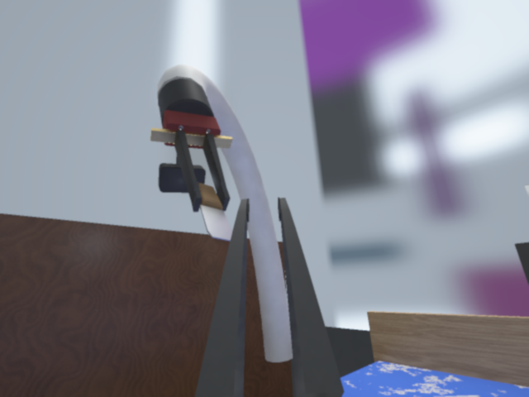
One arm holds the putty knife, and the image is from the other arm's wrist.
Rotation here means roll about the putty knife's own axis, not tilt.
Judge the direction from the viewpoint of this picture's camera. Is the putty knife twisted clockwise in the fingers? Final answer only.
yes
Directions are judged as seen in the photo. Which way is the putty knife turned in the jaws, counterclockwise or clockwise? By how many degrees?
clockwise, 13 degrees
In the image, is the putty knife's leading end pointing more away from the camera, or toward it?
toward
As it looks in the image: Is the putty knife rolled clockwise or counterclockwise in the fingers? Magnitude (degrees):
clockwise, 13 degrees
